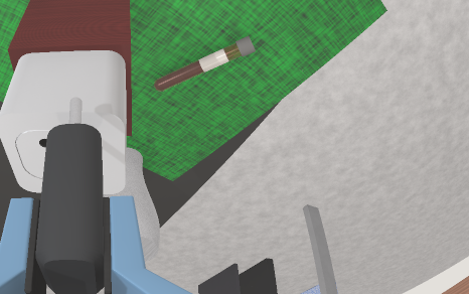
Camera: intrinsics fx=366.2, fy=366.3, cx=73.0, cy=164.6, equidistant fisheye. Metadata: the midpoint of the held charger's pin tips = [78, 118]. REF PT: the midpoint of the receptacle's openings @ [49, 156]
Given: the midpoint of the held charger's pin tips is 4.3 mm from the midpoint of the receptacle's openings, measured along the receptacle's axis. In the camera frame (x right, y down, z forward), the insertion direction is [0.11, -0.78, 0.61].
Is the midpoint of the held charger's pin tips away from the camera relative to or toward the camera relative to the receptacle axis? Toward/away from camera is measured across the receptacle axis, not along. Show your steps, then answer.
Tip at [78, 118], receptacle at [49, 156]
Gap along the axis ≈ 4.3 mm
Pushed straight in, it lands at [79, 111]
Its miss has a component of 49.9 px toward the camera
Scale that way ≈ 1.55 px/mm
Offset = 49.9 / 1.55 = 32.2 mm
Answer: Toward
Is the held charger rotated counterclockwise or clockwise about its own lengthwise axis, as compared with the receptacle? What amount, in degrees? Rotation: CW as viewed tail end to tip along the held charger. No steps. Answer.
Clockwise, 2 deg
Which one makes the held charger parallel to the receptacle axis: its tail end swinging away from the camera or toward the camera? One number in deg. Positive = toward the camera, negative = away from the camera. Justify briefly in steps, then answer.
If it were straight, the held charger would be seen about 45° from end-on
It's seen about 44° from end-on
Its tail end leans 45 - 44 = 1° toward the camera, so its tip points away from the camera
Answer: -1
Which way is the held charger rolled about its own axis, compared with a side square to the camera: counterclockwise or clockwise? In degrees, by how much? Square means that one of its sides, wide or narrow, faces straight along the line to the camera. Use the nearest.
Counterclockwise, 6 deg
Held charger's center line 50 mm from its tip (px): [74, 233]
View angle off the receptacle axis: 52 deg
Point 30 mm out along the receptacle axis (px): [38, 212]
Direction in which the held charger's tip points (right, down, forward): [0.03, -0.78, 0.62]
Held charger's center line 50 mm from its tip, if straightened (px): [61, 233]
